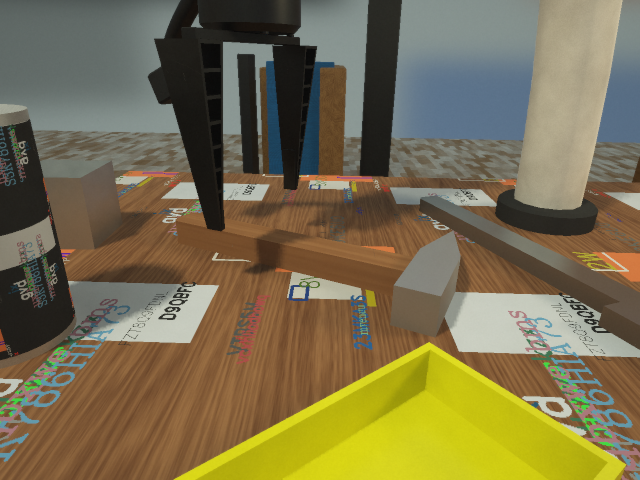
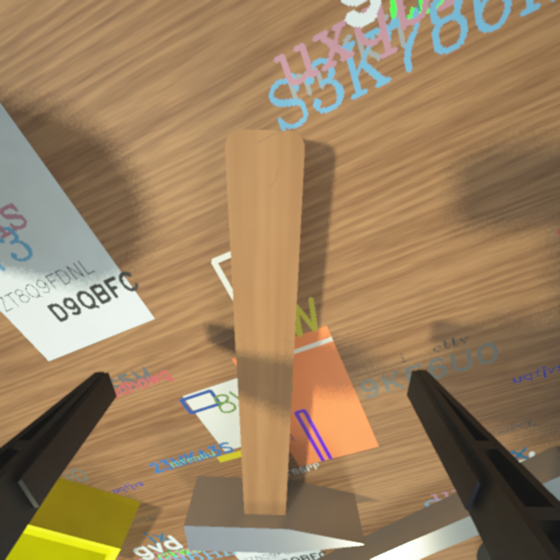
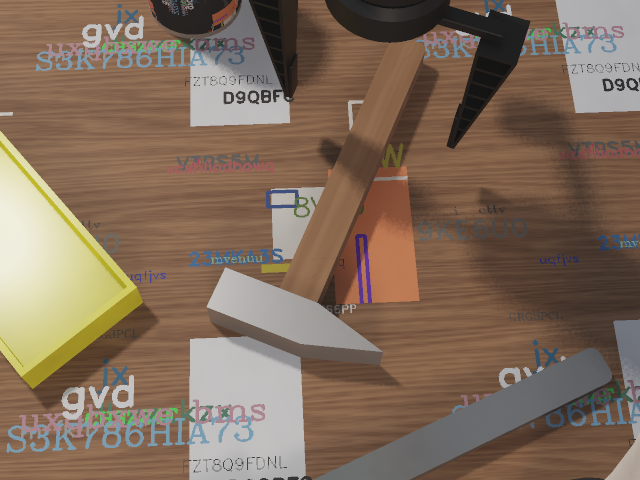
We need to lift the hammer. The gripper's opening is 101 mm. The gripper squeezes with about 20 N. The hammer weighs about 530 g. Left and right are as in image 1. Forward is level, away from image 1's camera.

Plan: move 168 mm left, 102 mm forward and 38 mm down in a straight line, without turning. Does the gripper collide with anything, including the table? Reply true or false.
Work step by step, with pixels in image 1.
Path of the gripper's tip: (258, 206) to (105, 207)
Height above the table: 42 mm to 4 mm
After 123 mm, a finger hits the solid steel cube at (81, 177).
Answer: true
